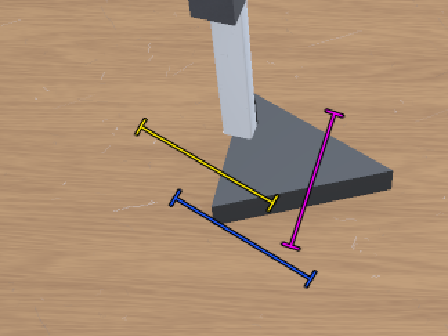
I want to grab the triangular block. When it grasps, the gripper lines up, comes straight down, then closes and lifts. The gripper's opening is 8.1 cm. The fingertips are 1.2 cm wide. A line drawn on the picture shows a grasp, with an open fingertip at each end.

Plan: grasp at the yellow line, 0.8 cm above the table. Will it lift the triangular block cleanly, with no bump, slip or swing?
No
